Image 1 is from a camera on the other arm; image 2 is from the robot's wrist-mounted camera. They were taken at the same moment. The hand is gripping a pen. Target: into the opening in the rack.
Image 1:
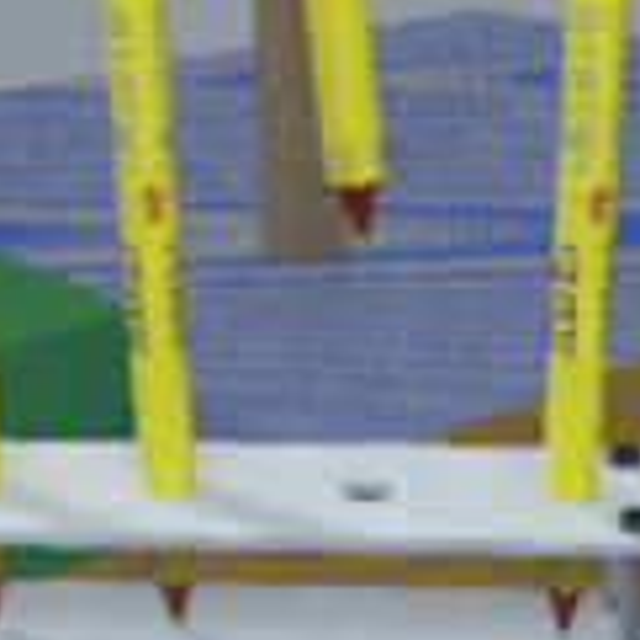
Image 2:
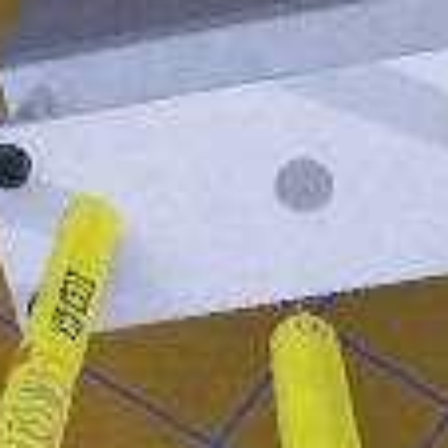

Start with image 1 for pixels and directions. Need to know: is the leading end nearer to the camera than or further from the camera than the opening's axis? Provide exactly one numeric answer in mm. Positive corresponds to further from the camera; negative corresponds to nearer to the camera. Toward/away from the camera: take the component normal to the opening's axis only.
0.0
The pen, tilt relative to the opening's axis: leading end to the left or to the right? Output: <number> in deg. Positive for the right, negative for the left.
5.8
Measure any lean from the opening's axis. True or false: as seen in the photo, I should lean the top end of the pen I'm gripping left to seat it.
False
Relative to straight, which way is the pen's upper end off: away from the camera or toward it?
Its upper end is off toward the camera.
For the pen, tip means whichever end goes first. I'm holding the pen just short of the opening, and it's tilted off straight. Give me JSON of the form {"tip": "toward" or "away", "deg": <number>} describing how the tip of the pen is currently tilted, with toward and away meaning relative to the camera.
{"tip": "away", "deg": 2.8}
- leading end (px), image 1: [365, 252]
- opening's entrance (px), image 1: [367, 489]
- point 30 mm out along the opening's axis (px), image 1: [365, 311]
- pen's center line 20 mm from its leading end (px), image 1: [350, 120]
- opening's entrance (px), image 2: [304, 186]
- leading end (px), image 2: [298, 307]
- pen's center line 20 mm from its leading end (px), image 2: [308, 375]
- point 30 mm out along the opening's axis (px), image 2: [299, 276]
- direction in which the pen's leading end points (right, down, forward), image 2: [-0.09, -0.40, 0.91]
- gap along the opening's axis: 39.1 mm
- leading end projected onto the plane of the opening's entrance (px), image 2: [304, 185]
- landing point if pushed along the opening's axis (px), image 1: [367, 489]
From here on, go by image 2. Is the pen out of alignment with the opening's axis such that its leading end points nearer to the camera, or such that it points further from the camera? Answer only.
further
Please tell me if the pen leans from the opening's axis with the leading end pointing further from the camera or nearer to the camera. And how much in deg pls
4.4° further
